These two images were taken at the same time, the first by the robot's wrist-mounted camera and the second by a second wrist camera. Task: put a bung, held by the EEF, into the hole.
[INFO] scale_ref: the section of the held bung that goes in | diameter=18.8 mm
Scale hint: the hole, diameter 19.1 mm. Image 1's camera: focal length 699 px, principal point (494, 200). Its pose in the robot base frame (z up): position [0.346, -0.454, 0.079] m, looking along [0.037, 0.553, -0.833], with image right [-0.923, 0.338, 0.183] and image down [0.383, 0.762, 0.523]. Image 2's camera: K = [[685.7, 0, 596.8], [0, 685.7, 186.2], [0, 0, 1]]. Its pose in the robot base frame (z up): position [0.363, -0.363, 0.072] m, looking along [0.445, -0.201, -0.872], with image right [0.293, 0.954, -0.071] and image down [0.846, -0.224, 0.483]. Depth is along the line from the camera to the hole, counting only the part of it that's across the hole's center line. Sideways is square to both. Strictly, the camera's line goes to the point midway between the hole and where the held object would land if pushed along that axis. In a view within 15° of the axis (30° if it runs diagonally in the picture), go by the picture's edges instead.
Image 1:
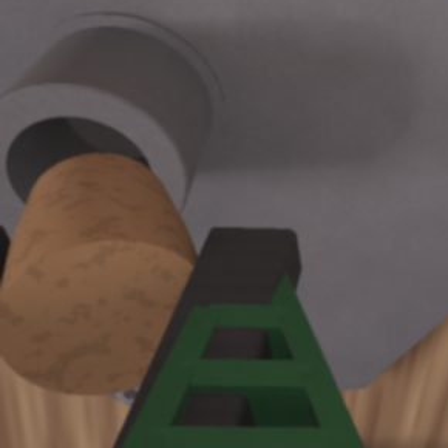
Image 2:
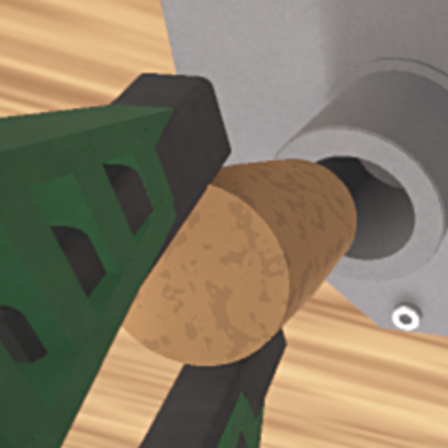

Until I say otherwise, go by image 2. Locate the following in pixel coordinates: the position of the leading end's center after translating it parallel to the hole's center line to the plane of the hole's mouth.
(337, 171)
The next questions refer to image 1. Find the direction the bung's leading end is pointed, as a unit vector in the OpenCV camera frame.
[-0.46, -0.49, 0.74]
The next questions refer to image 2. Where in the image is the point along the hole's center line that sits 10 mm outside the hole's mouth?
(328, 245)
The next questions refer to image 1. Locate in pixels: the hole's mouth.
(81, 176)
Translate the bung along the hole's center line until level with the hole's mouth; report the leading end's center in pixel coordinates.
(126, 160)
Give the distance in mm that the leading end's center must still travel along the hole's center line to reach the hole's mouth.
12.9 mm
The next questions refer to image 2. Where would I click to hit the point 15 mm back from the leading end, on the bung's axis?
(238, 249)
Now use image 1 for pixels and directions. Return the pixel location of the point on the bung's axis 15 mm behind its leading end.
(107, 274)
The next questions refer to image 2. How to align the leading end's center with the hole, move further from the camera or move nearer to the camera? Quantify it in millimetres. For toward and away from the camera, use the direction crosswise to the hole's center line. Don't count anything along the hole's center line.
4.0 mm further
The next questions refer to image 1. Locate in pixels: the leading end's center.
(101, 208)
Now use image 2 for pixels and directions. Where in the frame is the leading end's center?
(299, 216)
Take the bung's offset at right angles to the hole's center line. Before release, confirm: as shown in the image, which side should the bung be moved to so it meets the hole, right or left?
Right
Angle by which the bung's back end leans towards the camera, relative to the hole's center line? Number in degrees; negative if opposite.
14.1
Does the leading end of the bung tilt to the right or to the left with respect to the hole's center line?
right
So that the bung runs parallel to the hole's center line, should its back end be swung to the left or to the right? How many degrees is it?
9.3° right
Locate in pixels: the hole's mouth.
(355, 210)
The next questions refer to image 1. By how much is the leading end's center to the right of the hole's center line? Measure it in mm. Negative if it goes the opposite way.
4.0
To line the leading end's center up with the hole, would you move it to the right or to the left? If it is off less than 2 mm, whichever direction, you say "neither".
left
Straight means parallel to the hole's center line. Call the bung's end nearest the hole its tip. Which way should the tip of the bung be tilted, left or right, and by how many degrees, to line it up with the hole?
Right, 13.8 degrees
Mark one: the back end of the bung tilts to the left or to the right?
right
